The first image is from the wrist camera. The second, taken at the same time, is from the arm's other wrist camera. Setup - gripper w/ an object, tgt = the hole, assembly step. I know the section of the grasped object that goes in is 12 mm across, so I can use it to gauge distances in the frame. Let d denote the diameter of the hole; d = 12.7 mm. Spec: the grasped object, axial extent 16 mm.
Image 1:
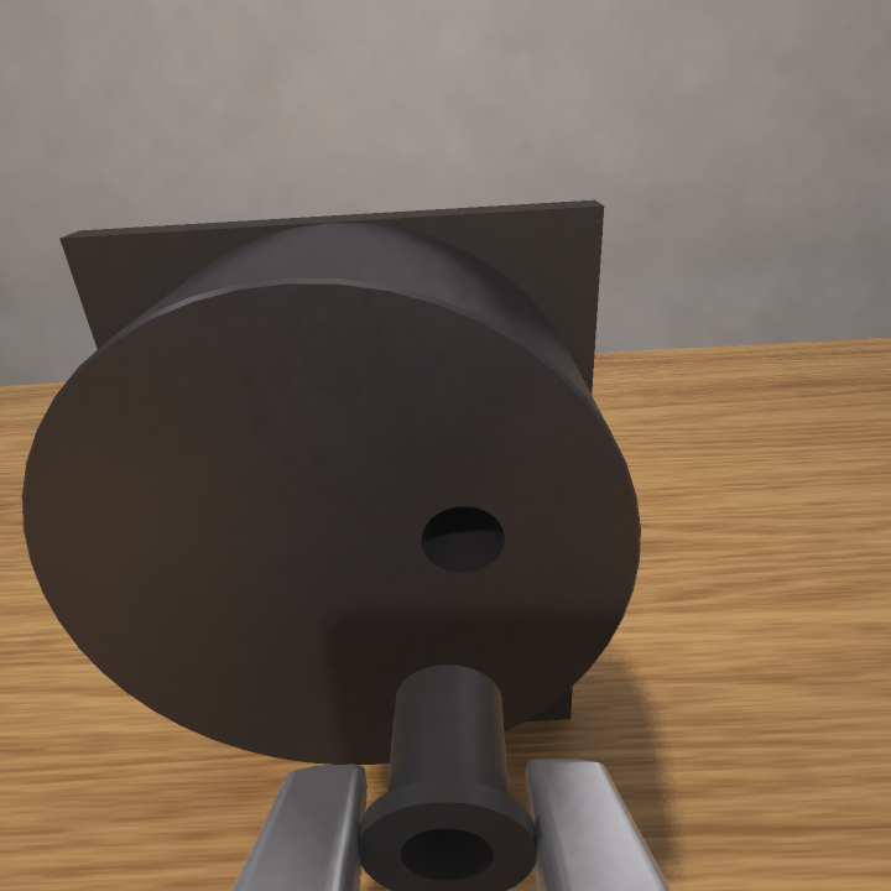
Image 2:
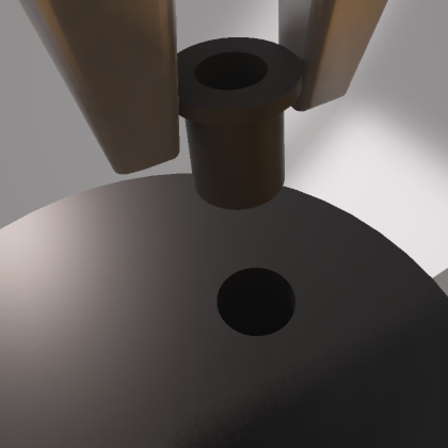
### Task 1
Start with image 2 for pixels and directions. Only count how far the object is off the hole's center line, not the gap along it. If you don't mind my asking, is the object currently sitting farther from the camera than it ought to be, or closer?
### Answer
closer
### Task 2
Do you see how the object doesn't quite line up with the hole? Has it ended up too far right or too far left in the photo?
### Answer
It's ended up too far left.
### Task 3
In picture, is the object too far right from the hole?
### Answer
No
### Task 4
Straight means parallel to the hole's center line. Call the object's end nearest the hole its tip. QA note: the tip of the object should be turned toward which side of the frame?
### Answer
Left
